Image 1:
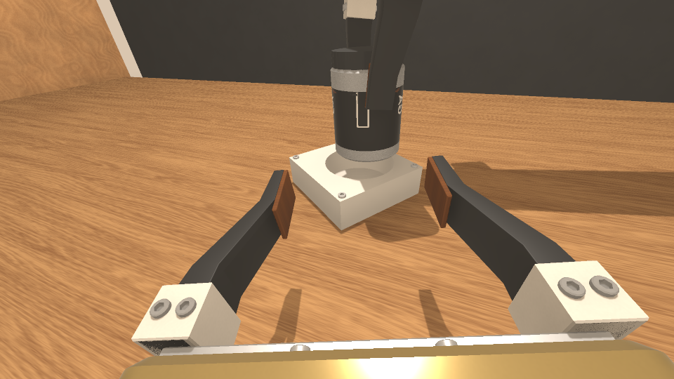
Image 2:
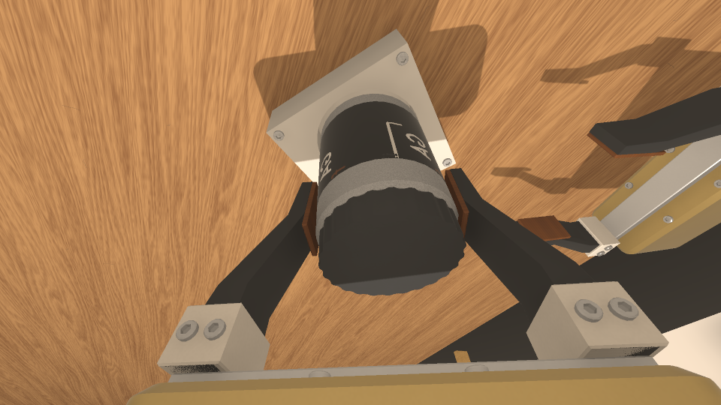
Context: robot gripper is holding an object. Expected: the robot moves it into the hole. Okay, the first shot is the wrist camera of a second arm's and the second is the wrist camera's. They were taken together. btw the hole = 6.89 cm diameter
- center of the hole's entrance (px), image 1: (359, 161)
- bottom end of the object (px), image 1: (366, 149)
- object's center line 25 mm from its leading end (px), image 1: (366, 124)
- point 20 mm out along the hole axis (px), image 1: (359, 142)
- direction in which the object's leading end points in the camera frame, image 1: [0.06, 0.85, 0.53]
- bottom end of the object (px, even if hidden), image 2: (370, 140)
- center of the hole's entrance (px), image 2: (369, 140)
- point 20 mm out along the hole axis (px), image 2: (372, 157)
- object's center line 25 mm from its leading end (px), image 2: (375, 165)
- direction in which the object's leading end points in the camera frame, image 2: [-0.07, -0.71, 0.70]
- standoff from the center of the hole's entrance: 12.6 mm
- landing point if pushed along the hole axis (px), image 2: (368, 130)
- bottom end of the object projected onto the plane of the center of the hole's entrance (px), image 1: (366, 160)
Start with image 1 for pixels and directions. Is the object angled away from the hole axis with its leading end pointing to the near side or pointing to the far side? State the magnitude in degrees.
1.5 degrees to the near side
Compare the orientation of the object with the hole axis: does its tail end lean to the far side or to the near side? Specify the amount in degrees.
1.5 degrees to the far side
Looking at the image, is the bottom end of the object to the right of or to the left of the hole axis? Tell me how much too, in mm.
7.3 mm right
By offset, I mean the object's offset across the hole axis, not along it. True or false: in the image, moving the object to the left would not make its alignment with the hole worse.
True
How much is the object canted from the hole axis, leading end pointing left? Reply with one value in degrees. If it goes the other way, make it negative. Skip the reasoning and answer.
-1.2
